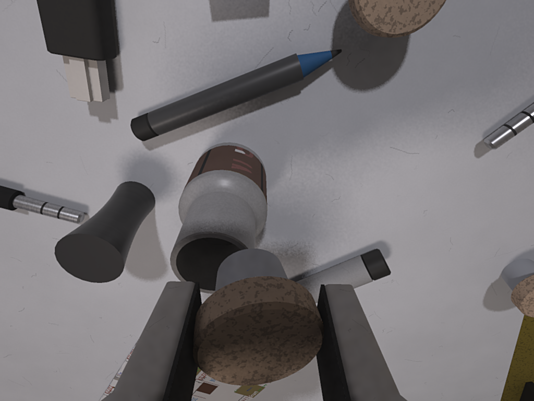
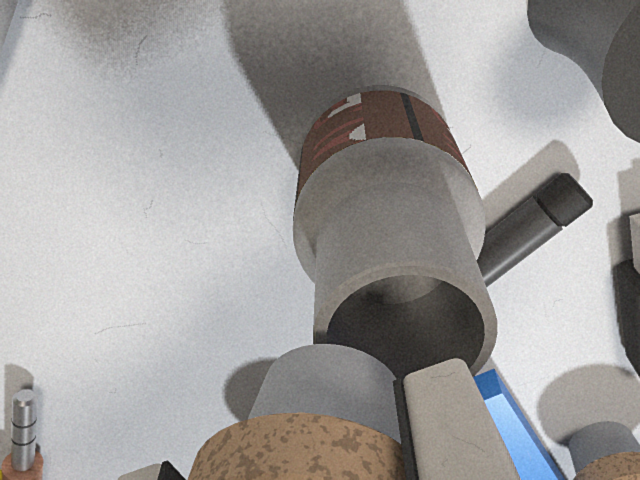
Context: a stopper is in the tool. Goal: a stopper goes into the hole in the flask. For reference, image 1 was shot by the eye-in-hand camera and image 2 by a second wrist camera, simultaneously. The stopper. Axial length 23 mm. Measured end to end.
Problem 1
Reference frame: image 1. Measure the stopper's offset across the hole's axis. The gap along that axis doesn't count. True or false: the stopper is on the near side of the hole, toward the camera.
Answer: True

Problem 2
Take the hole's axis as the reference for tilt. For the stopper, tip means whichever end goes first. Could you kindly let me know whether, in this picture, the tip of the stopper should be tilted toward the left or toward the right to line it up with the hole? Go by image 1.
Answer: The tip should be tilted toward the right.

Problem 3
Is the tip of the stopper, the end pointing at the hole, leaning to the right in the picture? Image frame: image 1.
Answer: No

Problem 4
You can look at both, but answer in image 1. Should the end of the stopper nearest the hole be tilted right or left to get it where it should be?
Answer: right

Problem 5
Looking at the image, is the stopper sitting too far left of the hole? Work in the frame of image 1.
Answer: No

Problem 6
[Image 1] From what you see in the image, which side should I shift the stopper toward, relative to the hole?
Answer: The left
